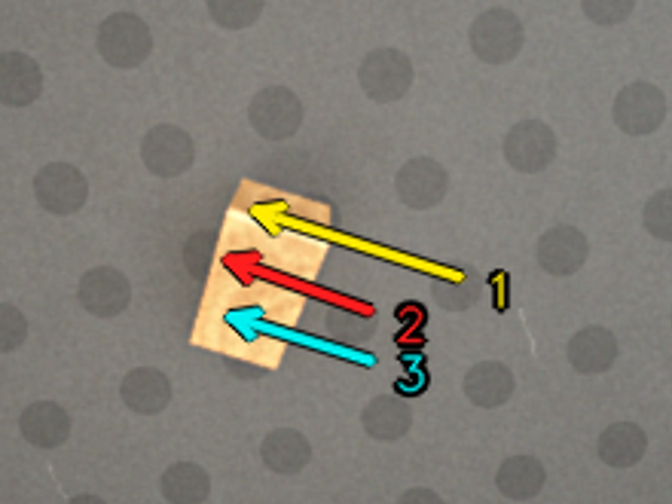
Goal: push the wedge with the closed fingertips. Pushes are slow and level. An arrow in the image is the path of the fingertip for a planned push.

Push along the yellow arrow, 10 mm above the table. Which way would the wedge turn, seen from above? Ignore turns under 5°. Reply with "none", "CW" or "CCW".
CCW
